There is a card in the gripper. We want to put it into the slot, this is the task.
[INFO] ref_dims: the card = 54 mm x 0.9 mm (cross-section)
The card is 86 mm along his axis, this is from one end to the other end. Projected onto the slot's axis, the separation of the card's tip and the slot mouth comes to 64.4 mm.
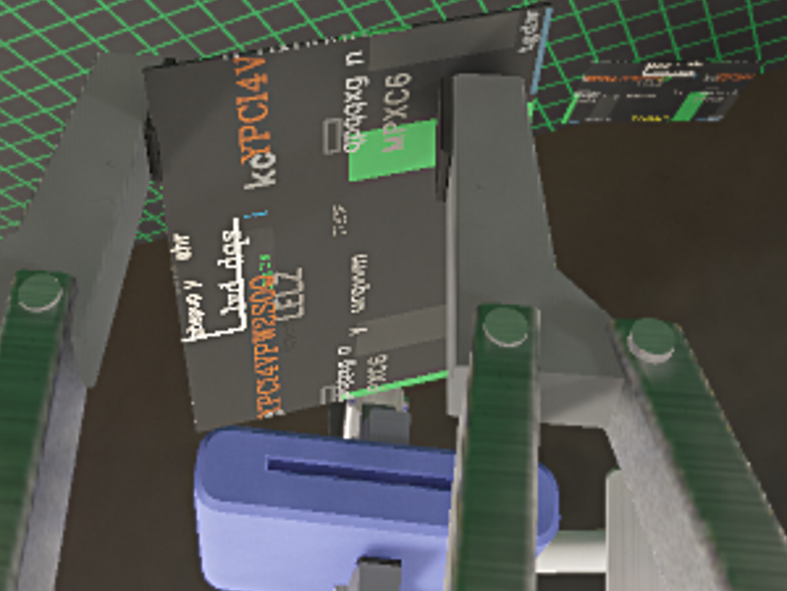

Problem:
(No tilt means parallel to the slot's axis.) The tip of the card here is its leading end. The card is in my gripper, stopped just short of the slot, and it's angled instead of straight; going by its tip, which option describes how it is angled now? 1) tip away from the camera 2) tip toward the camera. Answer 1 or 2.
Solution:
2
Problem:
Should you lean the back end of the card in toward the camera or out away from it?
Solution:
toward
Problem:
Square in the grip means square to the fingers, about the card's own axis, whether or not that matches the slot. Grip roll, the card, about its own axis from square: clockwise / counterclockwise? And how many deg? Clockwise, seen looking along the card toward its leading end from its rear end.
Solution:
counterclockwise, 19 deg
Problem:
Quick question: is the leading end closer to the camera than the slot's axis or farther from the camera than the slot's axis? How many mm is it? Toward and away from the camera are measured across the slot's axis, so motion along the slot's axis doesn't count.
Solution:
closer, 11.0 mm
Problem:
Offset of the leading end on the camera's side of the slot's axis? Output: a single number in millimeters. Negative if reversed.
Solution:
+11.0
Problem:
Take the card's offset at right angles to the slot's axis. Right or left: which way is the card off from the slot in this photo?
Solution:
It's off to the left.
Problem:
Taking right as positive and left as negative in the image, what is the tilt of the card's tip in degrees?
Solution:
6°
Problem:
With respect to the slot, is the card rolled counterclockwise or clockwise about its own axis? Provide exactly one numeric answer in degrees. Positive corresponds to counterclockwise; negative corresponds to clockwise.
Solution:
+19
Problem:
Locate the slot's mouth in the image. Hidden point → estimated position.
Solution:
(385, 476)
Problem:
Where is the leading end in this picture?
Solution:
(342, 398)
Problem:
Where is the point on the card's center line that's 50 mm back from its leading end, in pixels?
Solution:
(348, 219)
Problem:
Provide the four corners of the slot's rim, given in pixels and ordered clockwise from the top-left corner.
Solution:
(268, 457), (503, 484), (503, 495), (267, 468)
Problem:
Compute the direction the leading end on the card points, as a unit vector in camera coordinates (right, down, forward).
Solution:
[0.00, 0.74, 0.68]
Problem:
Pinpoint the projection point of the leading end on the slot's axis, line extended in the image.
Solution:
(422, 363)
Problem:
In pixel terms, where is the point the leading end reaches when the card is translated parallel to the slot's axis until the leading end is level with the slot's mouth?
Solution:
(321, 505)
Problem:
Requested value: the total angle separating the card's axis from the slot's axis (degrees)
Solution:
10 deg
